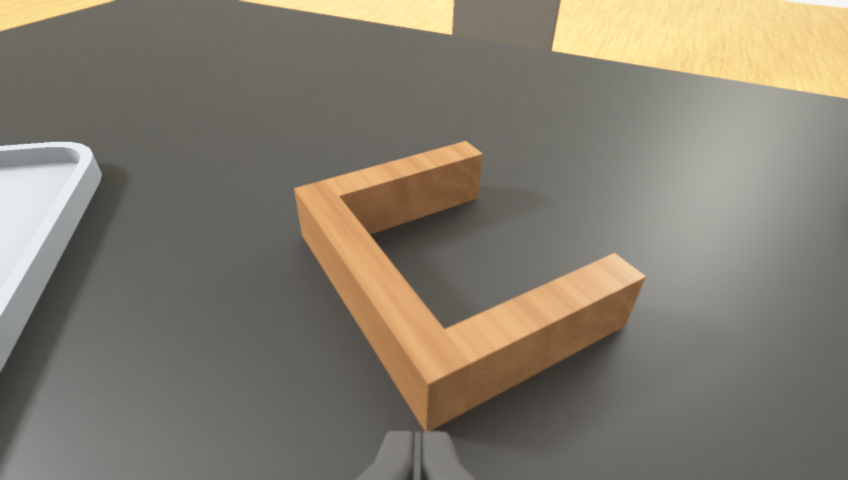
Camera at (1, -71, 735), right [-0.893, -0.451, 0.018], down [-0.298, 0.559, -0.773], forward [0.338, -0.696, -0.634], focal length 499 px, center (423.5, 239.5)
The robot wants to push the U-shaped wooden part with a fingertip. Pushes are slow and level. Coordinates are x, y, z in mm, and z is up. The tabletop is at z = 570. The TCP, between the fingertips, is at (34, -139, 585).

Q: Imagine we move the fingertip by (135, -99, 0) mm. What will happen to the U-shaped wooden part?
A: It slides along with almost no turn.

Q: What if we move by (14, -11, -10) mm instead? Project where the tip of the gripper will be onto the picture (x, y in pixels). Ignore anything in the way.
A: (394, 429)

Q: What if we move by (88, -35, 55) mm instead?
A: (238, 182)

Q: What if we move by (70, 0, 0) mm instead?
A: (241, 374)

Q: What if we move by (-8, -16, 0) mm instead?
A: (463, 430)

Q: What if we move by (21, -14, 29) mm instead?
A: (378, 346)
